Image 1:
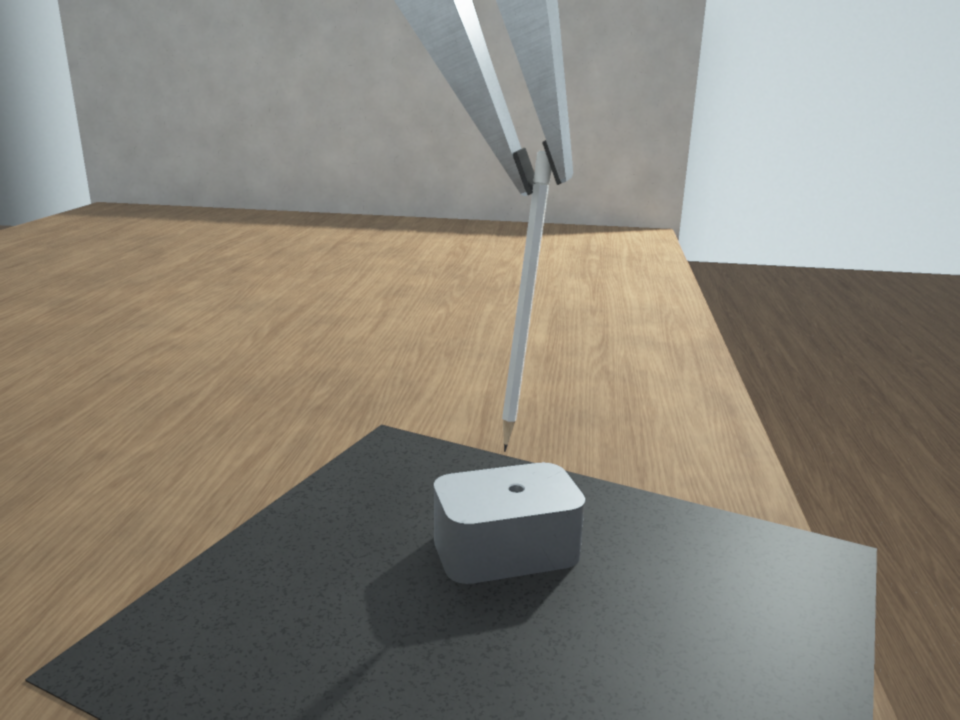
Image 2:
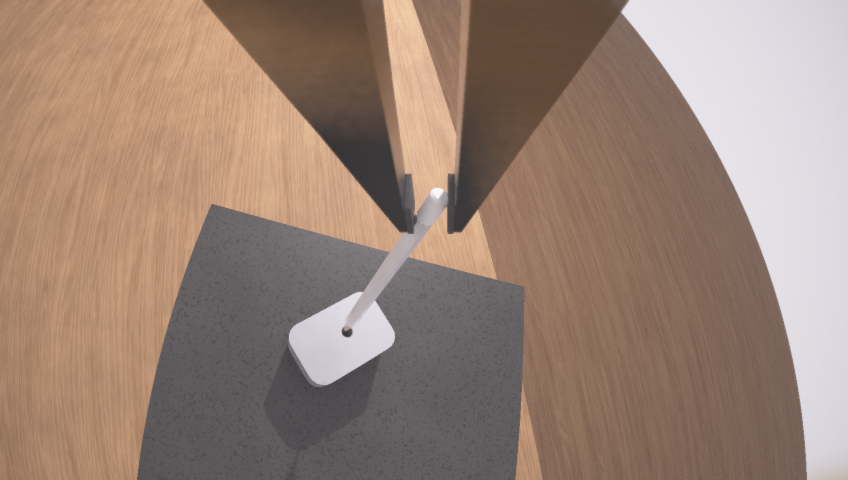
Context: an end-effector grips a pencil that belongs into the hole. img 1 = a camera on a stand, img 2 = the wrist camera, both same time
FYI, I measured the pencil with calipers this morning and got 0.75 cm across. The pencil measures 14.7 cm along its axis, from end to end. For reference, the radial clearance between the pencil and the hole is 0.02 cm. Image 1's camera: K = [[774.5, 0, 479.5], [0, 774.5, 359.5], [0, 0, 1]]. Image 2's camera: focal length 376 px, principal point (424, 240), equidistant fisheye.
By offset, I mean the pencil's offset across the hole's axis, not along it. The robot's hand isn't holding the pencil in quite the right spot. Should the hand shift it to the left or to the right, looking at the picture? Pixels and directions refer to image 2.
It should shift it to the right.
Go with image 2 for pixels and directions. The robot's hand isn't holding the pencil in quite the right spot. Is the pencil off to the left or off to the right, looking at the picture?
It's off to the left.
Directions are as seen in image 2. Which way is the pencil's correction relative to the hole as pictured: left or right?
Right
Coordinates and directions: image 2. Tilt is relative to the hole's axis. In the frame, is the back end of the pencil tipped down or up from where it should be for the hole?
up
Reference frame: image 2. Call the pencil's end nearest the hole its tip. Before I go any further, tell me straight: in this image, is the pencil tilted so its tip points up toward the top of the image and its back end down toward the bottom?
No
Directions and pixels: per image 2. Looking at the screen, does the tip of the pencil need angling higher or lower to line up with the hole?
Higher
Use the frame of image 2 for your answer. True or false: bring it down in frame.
False
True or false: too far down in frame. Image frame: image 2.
True
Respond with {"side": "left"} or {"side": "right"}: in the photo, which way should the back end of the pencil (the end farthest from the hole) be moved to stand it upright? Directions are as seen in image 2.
{"side": "left"}
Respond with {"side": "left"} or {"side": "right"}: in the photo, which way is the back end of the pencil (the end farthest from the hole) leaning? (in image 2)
{"side": "right"}
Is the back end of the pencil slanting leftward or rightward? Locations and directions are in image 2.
It slants rightward.
